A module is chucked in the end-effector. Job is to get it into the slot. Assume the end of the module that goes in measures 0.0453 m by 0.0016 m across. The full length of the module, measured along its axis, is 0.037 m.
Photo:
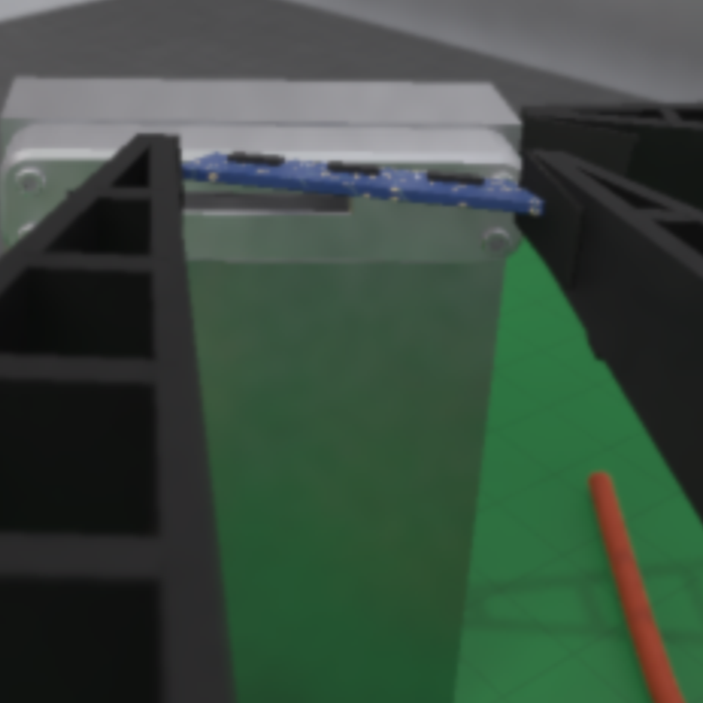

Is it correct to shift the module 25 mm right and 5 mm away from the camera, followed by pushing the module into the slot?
No. That move goes the wrong way. Swing the module's back end 5.4 deg right and 22.0 deg away from the camera, pivoting on its leading end. Twist it 2.3 deg counterclockwise, as seen from its back end. Shift the module 25 mm left and 5 mm away from the camera. Then slide it straight in.
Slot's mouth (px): (209, 202)
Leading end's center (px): (359, 170)
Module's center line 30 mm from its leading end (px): (356, 185)
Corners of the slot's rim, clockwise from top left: (67, 192), (350, 195), (349, 213), (68, 210)
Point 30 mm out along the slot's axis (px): (216, 295)
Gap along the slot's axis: 10 mm
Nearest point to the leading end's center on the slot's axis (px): (211, 229)
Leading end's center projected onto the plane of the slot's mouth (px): (349, 146)
